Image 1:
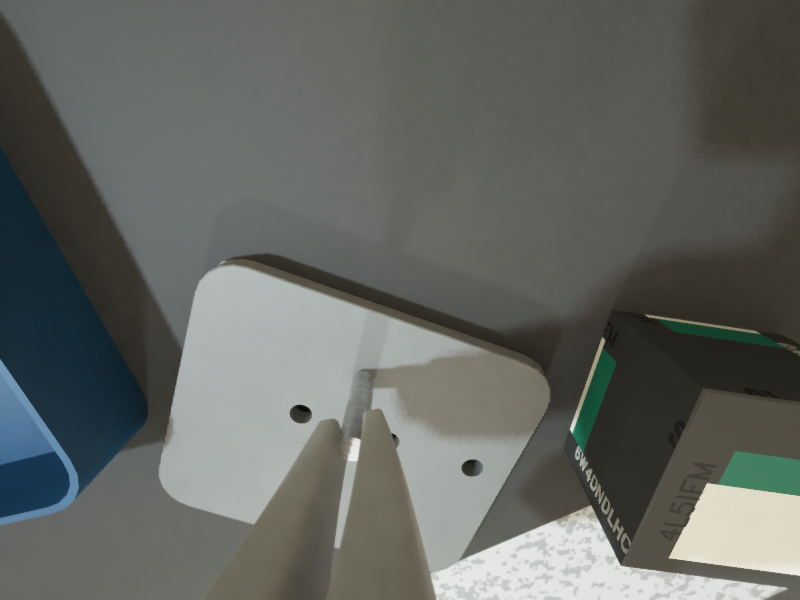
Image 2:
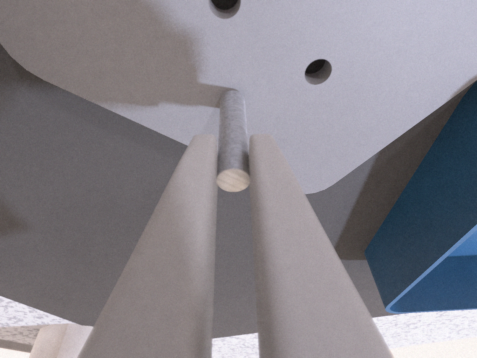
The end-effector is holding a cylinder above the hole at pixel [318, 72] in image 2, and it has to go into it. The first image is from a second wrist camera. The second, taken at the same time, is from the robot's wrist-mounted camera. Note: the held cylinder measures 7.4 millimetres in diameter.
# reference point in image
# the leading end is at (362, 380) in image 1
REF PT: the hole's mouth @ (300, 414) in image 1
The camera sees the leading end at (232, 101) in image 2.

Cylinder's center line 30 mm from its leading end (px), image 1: (353, 443)
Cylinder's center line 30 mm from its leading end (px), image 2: (233, 173)
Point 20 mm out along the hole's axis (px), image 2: (338, 113)
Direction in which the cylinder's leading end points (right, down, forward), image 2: [-0.02, -0.73, 0.68]
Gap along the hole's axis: 1.2 mm
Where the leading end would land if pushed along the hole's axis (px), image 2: (232, 99)
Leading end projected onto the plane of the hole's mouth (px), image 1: (363, 379)
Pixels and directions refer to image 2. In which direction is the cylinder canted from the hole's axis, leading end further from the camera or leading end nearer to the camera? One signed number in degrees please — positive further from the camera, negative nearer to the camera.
1.1
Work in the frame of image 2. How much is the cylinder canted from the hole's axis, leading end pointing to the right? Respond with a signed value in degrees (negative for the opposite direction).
0.9
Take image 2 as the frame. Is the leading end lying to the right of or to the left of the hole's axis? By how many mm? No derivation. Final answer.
Left, 25.6 mm
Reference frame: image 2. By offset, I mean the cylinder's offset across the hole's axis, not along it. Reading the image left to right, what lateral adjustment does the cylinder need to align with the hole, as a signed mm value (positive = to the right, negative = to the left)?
+25.6 mm
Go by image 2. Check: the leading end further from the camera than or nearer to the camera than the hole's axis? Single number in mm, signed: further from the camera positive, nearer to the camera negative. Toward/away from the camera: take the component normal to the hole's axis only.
0.1
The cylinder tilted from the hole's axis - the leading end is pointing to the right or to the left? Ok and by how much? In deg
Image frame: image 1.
Left, 1.4°
